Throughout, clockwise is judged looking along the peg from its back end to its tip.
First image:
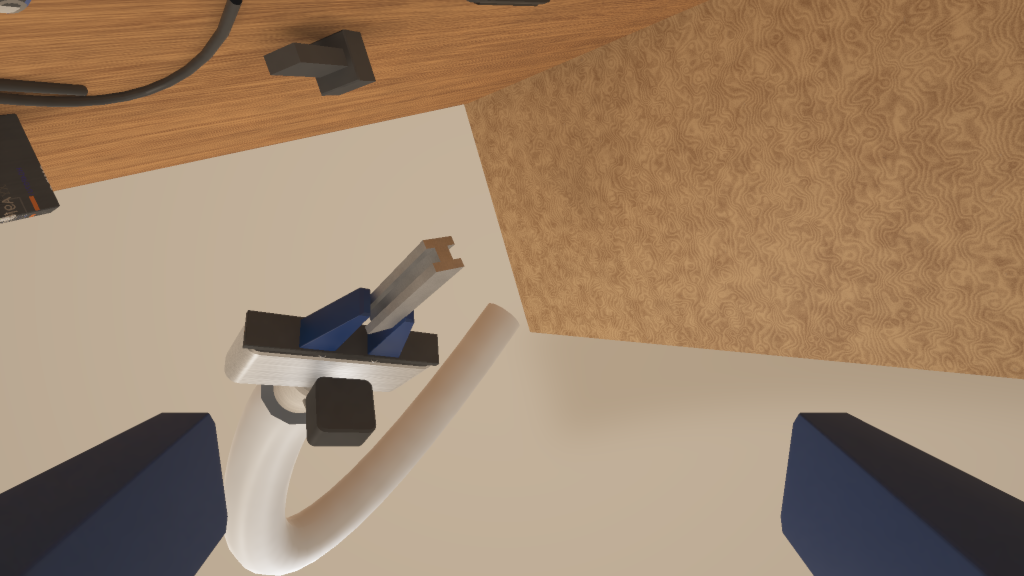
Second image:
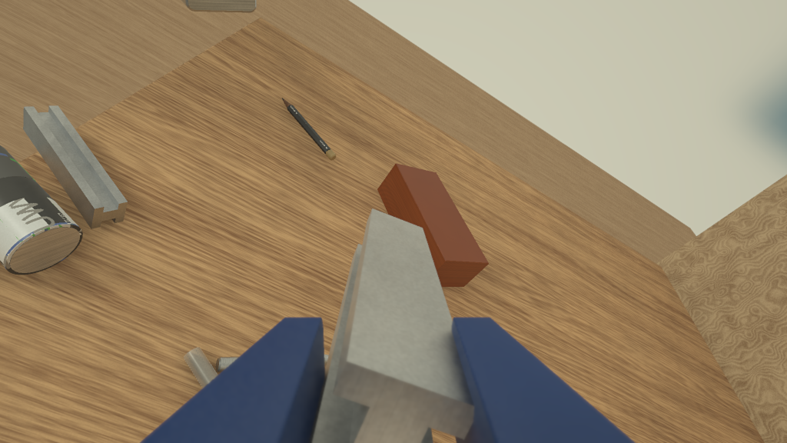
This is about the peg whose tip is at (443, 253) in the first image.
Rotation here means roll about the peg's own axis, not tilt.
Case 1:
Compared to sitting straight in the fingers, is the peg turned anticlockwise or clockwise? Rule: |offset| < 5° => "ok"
clockwise
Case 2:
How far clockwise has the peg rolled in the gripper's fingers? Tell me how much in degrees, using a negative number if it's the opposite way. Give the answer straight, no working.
22
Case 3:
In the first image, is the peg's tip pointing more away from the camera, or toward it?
toward
